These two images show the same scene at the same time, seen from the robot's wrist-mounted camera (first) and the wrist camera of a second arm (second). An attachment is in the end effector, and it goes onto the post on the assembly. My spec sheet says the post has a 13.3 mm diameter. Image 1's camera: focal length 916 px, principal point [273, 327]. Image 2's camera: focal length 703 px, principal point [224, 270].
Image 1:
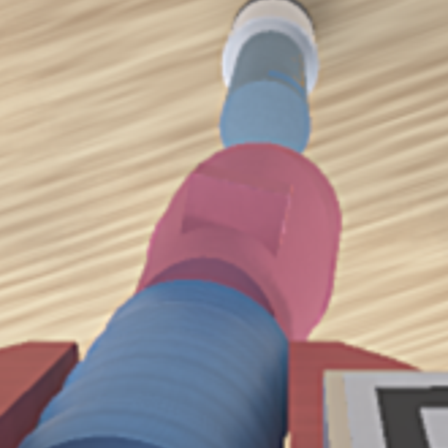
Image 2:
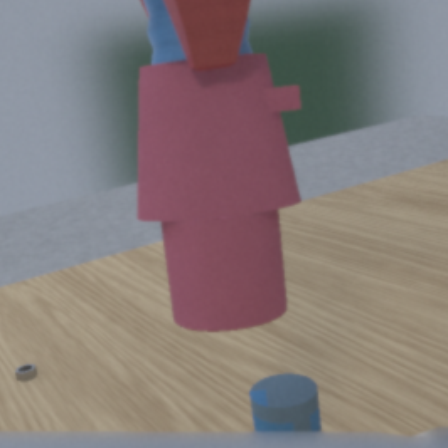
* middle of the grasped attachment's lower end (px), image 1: [260, 222]
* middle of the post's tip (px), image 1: [265, 127]
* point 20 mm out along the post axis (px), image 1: [261, 165]
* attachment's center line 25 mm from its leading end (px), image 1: [231, 290]
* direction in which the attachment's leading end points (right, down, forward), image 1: [0.11, -0.39, 0.91]
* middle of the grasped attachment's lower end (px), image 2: [230, 313]
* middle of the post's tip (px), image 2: [283, 389]
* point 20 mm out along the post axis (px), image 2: [271, 295]
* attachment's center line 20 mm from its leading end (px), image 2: [218, 207]
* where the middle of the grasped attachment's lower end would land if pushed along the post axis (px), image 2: [242, 398]
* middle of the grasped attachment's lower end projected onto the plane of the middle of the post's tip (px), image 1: [263, 181]

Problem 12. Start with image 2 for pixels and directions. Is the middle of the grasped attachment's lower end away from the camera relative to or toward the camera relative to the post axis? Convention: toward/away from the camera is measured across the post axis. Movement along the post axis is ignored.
toward

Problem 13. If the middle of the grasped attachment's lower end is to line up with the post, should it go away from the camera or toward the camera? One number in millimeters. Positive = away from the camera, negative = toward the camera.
1.4

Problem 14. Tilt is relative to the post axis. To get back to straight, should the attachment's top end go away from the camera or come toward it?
Toward

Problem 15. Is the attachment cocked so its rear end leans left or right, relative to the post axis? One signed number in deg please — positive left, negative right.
-1
